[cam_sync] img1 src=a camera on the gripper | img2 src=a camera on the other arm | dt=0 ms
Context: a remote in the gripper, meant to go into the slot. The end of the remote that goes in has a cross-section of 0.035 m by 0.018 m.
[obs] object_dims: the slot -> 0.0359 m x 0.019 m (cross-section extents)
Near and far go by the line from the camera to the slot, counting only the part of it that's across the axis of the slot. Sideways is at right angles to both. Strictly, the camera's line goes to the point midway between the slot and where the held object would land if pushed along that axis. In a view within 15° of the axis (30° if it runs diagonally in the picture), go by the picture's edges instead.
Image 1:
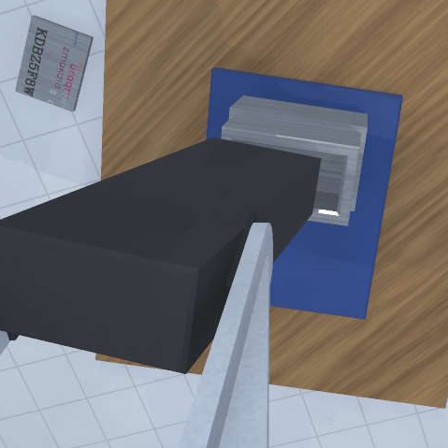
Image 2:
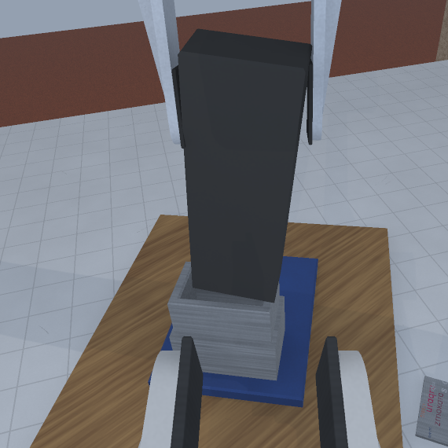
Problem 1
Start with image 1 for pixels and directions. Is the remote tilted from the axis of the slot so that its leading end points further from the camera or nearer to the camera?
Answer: further

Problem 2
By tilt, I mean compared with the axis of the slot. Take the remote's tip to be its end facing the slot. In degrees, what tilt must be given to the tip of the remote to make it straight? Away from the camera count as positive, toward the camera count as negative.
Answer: -2°

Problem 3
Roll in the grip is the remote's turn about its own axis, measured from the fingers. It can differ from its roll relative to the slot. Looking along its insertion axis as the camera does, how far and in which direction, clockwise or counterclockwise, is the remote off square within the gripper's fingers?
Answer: It's 9° clockwise off square in the fingers.

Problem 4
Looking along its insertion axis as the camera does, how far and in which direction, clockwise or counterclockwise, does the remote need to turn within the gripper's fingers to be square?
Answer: It needs to turn 9° counterclockwise in the fingers.
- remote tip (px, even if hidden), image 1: (263, 174)
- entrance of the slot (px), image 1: (286, 177)
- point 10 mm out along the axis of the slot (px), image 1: (281, 187)
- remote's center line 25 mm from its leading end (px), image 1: (238, 192)
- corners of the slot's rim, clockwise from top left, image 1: (233, 141), (344, 158), (336, 212), (228, 197)
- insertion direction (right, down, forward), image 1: [0.02, -0.28, 0.96]
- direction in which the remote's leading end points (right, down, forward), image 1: [0.13, -0.18, 0.97]
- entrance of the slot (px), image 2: (224, 285)
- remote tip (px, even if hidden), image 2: (237, 280)
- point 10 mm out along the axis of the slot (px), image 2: (222, 268)
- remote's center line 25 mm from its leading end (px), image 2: (239, 239)
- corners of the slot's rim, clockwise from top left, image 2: (191, 267), (267, 273), (261, 304), (179, 297)
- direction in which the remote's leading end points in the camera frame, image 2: [-0.06, 0.71, 0.70]
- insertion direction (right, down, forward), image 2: [0.05, 0.78, 0.62]
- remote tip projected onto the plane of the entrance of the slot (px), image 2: (238, 289)
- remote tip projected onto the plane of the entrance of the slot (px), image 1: (266, 170)

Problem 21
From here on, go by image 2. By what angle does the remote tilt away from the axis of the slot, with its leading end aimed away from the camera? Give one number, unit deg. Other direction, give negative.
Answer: 7

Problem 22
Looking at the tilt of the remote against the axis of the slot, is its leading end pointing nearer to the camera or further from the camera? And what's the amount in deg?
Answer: 7° further

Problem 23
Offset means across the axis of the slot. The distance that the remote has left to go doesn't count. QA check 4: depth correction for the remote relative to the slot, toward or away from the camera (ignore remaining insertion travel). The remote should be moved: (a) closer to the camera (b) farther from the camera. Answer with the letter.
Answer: b

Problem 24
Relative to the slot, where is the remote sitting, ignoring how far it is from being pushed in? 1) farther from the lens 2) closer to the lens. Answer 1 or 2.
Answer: 2
